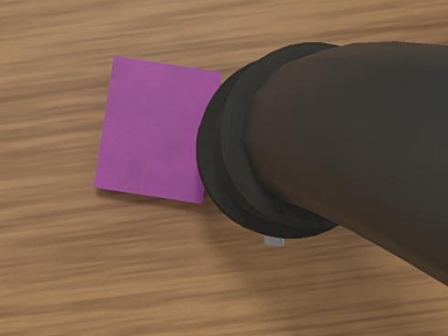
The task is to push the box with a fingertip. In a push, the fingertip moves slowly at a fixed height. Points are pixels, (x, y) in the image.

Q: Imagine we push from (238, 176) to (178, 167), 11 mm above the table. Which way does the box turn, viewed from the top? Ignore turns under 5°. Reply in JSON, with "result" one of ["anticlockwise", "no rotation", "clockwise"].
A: {"result": "clockwise"}
